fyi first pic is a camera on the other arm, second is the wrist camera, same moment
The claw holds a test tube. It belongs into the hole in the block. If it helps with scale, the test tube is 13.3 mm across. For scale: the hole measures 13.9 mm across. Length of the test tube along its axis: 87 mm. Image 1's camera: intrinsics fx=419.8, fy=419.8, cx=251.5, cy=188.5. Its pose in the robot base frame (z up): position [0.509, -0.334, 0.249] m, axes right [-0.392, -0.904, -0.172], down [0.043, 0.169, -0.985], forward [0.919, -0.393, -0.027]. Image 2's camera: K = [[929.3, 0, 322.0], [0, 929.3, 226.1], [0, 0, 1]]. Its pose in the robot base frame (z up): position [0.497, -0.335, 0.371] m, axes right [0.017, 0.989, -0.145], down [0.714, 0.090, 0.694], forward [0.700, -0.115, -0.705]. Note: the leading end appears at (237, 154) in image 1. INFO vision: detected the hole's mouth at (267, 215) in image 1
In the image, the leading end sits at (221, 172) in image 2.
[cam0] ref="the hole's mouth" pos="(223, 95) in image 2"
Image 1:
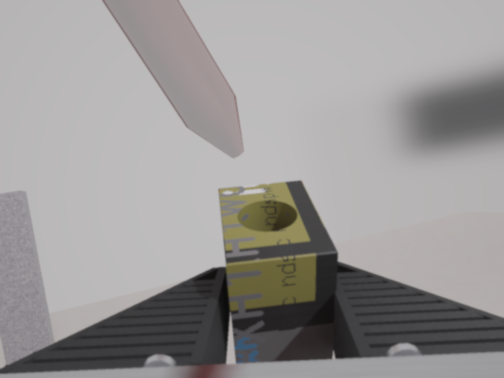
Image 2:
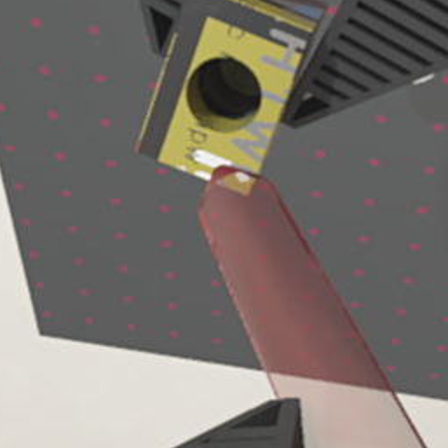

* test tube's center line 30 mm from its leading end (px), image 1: (165, 39)
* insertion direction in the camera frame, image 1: [0.05, 0.88, 0.46]
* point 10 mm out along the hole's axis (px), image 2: (214, 105)
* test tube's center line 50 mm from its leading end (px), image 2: (315, 359)
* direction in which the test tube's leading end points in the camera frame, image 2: [-0.33, -0.53, 0.78]
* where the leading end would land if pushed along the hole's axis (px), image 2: (231, 156)
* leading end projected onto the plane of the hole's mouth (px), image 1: (241, 196)

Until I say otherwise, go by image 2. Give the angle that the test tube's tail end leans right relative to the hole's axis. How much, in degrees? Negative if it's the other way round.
+22

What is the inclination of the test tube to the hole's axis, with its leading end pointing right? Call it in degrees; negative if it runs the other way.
-22

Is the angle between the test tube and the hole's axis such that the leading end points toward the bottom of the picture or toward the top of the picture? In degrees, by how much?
up, 15°

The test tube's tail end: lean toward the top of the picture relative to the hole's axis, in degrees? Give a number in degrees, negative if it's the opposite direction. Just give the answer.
-15

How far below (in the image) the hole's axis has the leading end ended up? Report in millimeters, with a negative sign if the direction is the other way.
+11.3

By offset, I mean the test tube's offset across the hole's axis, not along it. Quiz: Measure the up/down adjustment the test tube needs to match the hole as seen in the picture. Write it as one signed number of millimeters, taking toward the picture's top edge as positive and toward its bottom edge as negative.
+11.3 mm
